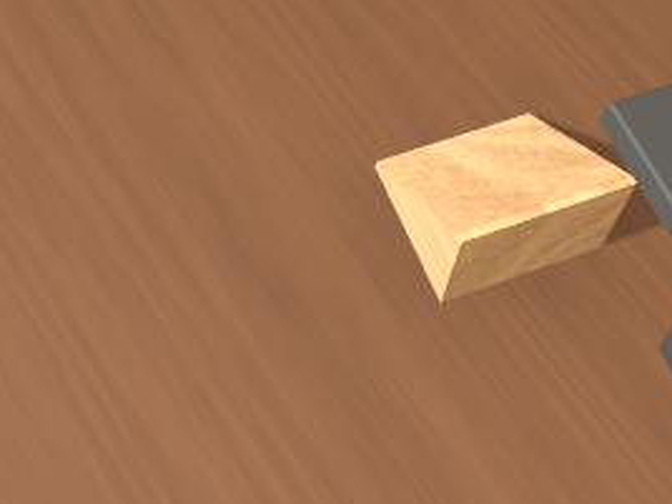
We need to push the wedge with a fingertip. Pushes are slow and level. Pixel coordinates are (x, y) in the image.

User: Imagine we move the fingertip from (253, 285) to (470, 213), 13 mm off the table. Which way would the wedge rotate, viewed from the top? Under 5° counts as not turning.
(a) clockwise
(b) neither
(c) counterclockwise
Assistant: b
